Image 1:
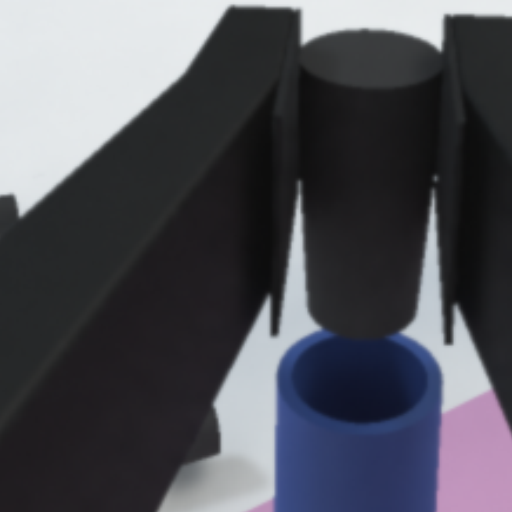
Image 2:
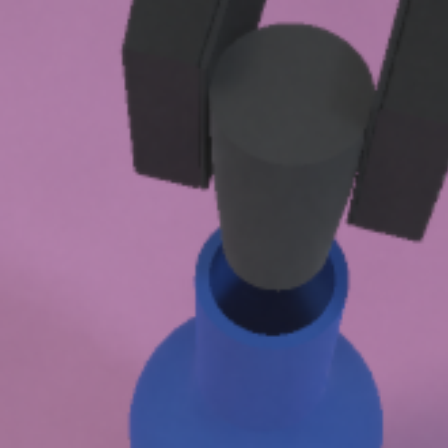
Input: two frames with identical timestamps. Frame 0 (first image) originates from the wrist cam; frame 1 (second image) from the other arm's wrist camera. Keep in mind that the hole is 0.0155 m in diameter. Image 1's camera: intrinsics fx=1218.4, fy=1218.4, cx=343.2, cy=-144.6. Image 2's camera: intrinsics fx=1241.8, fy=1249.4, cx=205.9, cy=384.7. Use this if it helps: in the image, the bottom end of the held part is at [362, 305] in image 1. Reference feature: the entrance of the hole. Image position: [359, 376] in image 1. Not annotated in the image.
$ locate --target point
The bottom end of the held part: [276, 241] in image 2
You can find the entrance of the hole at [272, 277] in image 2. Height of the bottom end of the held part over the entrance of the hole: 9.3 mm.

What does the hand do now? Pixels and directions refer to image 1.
It's lined up and straight, so push it straight in.
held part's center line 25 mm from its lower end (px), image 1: [369, 99]
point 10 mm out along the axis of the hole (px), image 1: [362, 298]
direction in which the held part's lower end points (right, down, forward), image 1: [-0.03, 0.97, 0.24]
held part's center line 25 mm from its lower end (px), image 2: [288, 121]
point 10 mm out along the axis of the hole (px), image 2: [276, 239]
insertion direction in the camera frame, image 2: [0.00, 0.35, 0.94]
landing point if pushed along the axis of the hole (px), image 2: [272, 276]
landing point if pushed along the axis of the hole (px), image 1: [359, 376]
